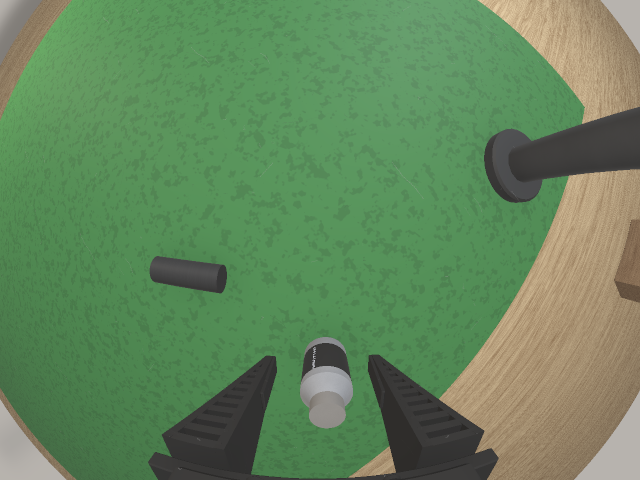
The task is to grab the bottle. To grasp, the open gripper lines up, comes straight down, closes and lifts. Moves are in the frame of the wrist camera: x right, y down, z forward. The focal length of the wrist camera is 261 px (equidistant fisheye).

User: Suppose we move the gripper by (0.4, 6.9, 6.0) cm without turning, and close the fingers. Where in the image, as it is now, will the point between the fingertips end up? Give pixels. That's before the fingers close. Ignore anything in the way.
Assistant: (325, 403)

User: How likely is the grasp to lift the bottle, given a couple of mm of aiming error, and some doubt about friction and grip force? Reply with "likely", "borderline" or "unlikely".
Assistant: likely

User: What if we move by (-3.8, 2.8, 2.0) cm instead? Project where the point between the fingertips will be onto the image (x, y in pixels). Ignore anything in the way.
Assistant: (262, 385)

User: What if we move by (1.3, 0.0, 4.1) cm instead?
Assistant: (341, 336)

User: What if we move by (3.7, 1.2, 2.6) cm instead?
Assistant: (380, 359)

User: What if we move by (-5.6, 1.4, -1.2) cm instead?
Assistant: (215, 390)

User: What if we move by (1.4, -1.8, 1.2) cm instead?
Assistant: (347, 325)

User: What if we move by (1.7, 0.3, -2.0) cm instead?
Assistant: (359, 387)

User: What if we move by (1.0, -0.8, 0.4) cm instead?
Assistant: (341, 347)

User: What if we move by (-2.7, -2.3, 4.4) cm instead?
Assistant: (281, 303)
